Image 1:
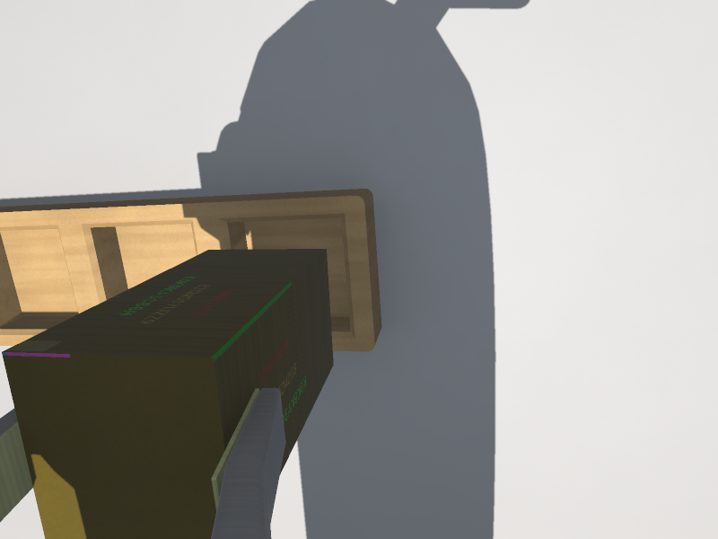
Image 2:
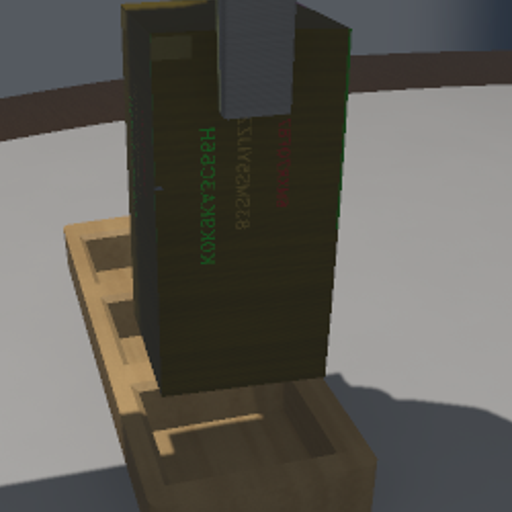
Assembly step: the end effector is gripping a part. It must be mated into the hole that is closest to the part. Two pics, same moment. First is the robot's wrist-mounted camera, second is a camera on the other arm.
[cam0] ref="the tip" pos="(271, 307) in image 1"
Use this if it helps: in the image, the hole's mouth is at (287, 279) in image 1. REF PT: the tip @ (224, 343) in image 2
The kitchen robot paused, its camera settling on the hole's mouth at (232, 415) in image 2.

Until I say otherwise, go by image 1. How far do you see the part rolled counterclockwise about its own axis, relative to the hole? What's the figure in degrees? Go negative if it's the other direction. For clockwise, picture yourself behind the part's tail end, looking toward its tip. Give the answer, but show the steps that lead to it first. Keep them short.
Across its tip, its midline runs from (266, 249) to (276, 362)
Matched to the hole, that would run from (265, 249) to (278, 363)
So it's rolled about 1° clockwise
Answer: -1
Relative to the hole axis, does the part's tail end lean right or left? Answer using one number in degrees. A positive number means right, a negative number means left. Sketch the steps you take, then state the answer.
Tip at (271, 307)
50 mm back along its center line: (205, 374)
If it were straight, that would be at (200, 380)
The difference has a component of 5.5 px right
At about 3.82 px/mm, that's 5.5 / 3.82 = 1.4 mm
Its tail end leans asin(1.4 / 50) = 2° that way, so its tip points left
Answer: 2
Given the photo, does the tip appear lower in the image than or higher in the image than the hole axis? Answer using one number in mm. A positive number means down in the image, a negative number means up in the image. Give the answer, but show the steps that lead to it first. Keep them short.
Tip at (271, 307), hole at (287, 279)
Gap along the axis ≈ 24.2 mm
Pushed straight in, it lands at (294, 285)
Its miss has a component of 5.5 px down in the image
Scale that way ≈ 2.51 px/mm
Offset = 5.5 / 2.51 = 2.2 mm
Answer: 2.2
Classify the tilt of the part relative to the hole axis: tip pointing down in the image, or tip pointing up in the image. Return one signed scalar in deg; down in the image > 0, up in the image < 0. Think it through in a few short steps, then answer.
Tip at (271, 307)
50 mm back along its center line: (205, 374)
If it were straight, that would be at (200, 380)
The difference has a component of 6.3 px up in the image
At about 3.69 px/mm, that's 6.3 / 3.69 = 1.7 mm
Its tail end leans asin(1.7 / 50) = 2° that way, so its tip points down in the image
Answer: 2
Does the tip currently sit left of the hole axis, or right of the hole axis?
Right
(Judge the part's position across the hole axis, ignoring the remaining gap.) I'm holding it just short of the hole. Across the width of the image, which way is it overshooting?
To the right.
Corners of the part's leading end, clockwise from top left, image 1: (208, 249), (326, 248), (333, 364), (221, 361)
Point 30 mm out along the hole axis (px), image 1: (258, 307)
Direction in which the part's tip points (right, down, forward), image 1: [0.16, -0.25, 0.95]
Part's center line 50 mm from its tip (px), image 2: (227, 157)
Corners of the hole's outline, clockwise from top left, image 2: (138, 386), (284, 362), (338, 448), (171, 479)
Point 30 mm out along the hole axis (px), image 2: (230, 318)
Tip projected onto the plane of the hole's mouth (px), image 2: (226, 421)
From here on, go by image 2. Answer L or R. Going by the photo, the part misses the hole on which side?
L
